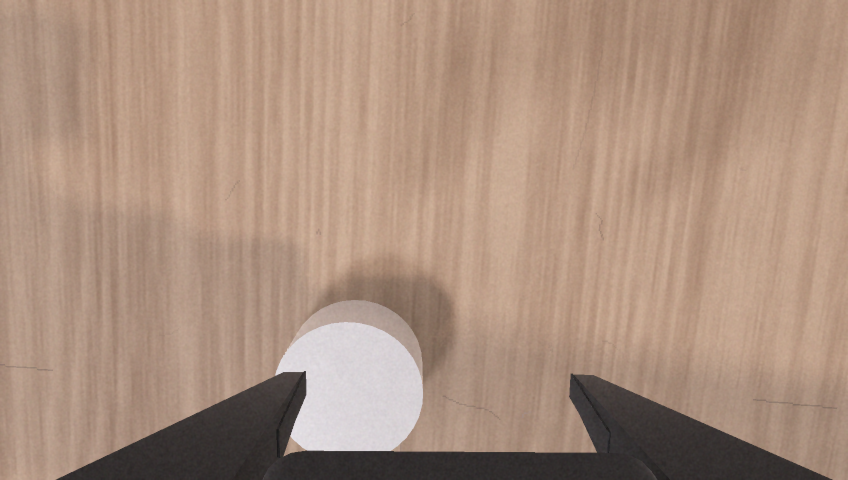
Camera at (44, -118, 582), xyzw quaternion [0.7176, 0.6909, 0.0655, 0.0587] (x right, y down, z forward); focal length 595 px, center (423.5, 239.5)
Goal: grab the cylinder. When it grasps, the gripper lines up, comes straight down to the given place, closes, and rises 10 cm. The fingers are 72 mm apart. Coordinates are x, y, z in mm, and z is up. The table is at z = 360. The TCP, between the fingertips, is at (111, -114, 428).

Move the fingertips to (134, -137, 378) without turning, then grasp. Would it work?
Yes

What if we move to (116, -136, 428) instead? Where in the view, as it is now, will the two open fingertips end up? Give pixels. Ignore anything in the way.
(229, 400) and (492, 402)

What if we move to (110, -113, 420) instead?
(317, 365) and (568, 367)

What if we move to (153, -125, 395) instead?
(300, 457) and (511, 459)

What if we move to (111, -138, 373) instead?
(269, 320) and (467, 322)
